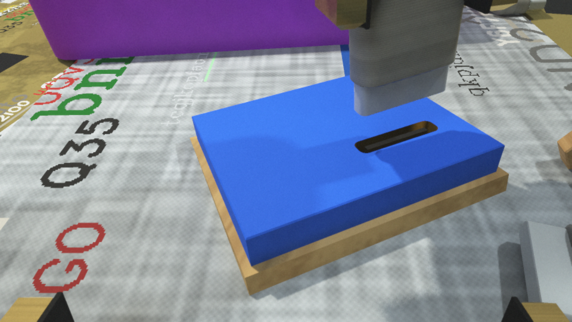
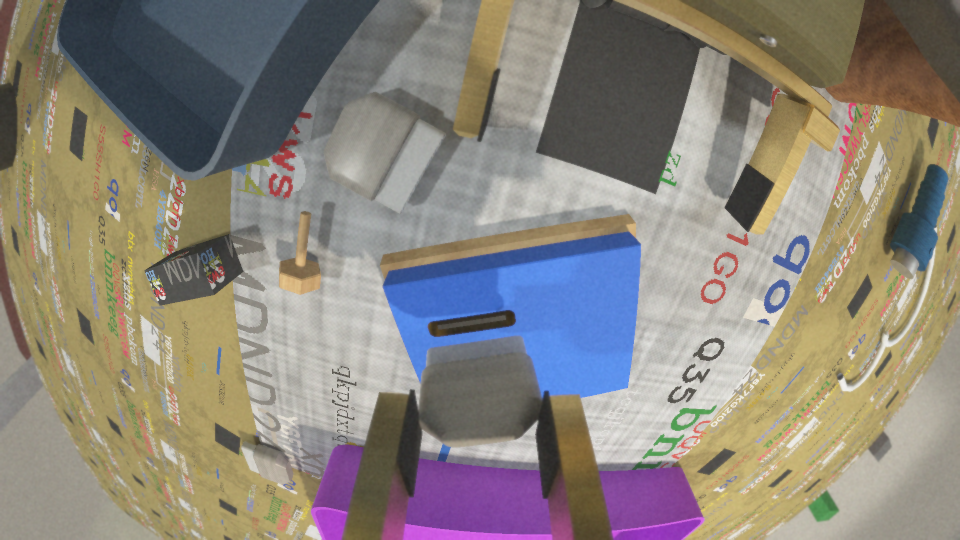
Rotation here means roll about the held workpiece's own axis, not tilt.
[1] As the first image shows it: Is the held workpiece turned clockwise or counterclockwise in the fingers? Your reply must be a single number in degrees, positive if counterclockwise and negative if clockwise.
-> +8

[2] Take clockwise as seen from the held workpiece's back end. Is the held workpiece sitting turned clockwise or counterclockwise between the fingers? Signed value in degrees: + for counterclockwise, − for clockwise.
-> +8

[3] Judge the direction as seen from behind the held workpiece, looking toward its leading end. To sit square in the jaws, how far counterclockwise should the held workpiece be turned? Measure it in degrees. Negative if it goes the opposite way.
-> -8

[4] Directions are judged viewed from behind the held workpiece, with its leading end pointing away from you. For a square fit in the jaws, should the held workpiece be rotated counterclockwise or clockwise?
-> clockwise
